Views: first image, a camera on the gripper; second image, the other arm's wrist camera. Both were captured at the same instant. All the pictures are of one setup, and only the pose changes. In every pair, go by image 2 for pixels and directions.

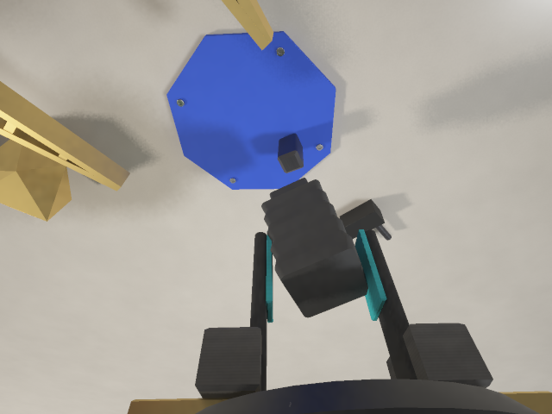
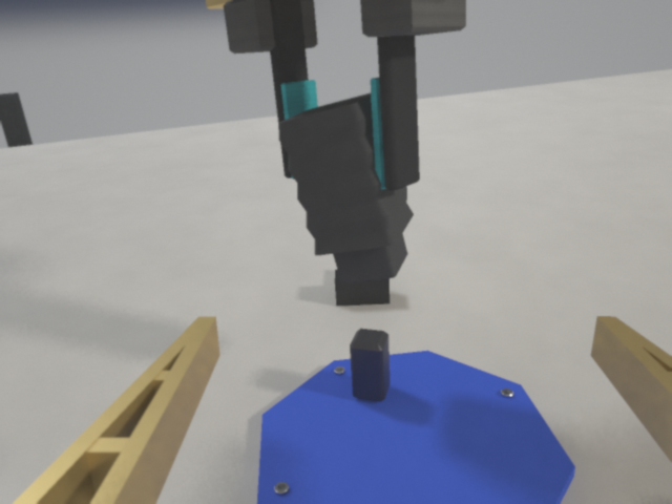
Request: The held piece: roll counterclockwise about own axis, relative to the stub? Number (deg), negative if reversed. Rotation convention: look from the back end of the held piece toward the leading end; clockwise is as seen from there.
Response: -2.3
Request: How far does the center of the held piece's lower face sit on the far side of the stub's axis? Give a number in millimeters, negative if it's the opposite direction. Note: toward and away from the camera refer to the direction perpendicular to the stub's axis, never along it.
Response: 6.3
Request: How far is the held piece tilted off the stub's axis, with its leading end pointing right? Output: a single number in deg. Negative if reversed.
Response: 12.3
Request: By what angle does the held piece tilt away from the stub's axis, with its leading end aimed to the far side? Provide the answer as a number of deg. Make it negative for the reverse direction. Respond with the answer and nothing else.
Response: -3.2
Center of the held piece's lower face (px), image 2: (375, 268)
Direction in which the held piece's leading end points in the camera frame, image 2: [0.27, 0.91, 0.30]

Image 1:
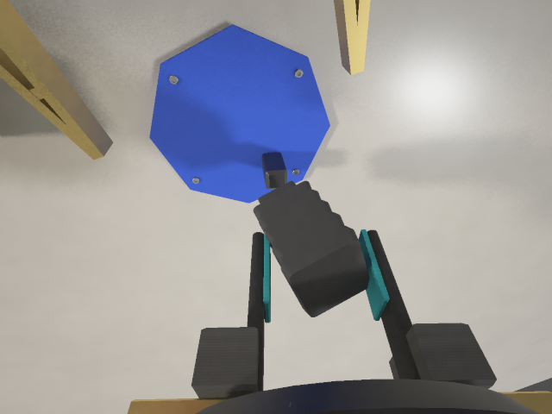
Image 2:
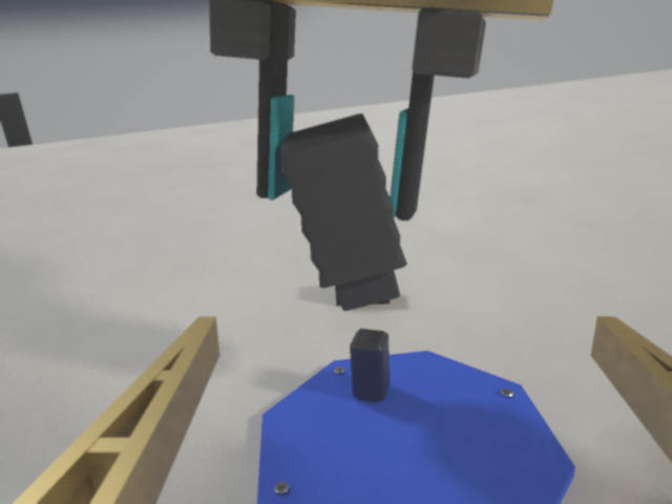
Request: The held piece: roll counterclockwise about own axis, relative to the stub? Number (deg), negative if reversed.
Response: 19.6
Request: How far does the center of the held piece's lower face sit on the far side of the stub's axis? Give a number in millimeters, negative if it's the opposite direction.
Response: 3.0
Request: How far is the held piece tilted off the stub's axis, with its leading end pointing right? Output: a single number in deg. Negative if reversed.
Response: 11.5
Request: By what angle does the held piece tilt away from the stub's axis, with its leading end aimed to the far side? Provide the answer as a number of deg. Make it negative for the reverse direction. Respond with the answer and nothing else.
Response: 3.1
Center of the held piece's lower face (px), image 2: (368, 290)
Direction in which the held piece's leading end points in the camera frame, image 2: [0.26, 0.88, 0.41]
